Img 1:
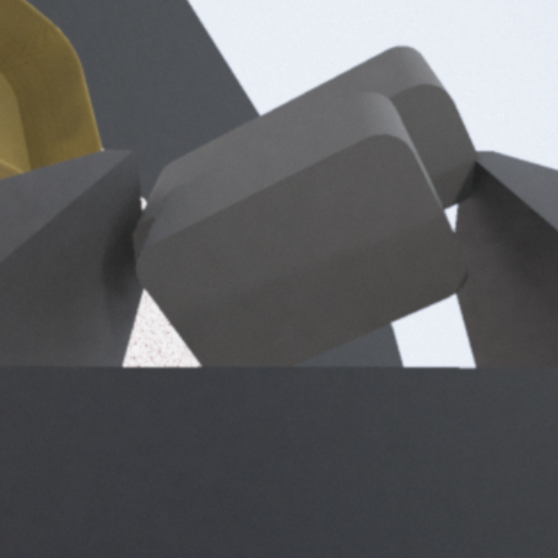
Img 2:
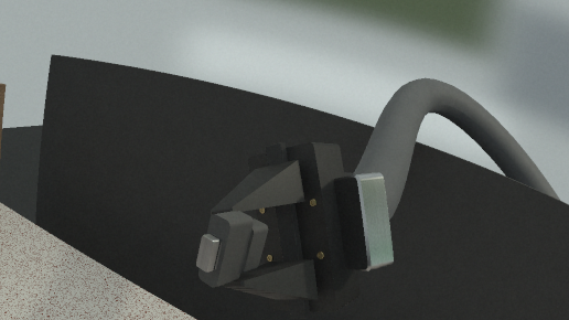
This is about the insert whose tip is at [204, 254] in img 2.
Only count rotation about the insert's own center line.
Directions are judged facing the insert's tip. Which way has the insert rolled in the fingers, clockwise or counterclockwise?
clockwise
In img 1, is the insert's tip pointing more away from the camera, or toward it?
away
